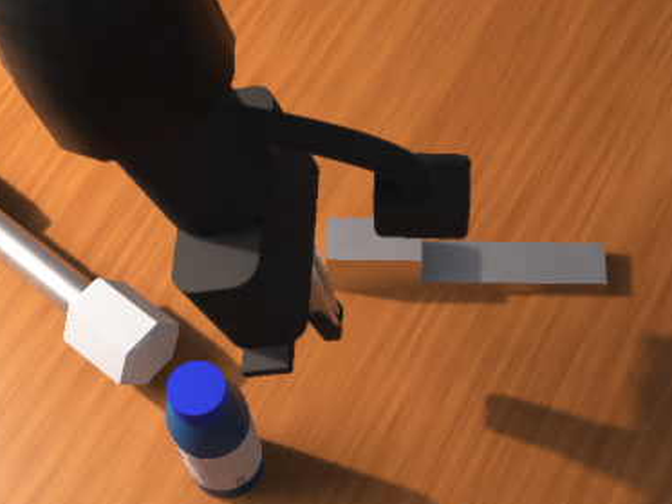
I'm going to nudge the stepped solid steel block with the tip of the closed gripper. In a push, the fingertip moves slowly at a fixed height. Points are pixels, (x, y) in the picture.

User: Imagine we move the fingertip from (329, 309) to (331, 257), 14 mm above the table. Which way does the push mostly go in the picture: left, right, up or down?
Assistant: up

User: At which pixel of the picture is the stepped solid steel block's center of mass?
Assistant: (428, 259)

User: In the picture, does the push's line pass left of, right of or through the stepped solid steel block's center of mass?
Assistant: Left of it

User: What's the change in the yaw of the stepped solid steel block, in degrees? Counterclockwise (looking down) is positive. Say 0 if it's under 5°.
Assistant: -14
